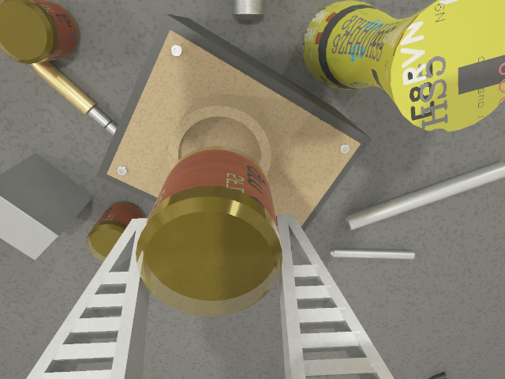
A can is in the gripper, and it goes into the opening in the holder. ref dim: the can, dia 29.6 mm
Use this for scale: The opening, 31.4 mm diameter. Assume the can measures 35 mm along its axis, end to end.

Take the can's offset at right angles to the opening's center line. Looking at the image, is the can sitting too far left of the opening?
No
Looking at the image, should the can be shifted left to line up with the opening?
Yes
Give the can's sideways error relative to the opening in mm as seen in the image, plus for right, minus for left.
+1 mm
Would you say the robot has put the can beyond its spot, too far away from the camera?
No
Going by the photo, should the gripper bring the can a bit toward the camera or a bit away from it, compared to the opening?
A bit away from the camera, 2 mm.
